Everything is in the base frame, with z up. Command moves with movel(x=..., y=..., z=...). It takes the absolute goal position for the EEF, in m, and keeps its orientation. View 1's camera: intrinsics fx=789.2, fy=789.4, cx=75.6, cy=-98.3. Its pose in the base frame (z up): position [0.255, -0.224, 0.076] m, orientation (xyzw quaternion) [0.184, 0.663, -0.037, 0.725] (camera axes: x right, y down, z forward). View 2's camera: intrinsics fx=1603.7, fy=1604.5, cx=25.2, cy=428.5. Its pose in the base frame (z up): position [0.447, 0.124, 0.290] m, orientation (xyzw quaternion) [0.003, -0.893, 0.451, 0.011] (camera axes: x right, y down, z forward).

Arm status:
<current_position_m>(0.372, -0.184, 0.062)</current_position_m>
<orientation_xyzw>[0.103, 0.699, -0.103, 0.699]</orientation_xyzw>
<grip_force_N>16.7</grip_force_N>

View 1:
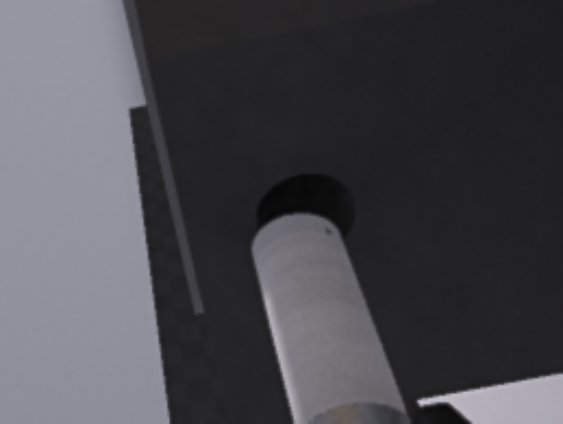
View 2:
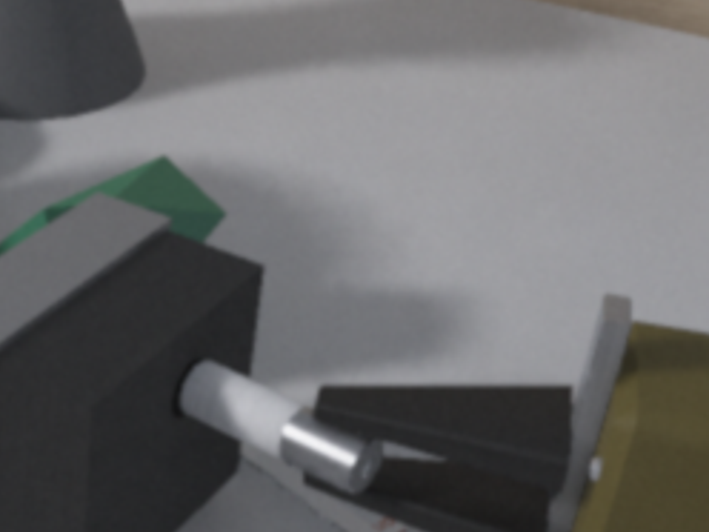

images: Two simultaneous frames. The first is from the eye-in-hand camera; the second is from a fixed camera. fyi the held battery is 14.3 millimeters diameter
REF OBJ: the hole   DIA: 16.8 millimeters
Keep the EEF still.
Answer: movel(x=0.372, y=-0.184, z=0.062)
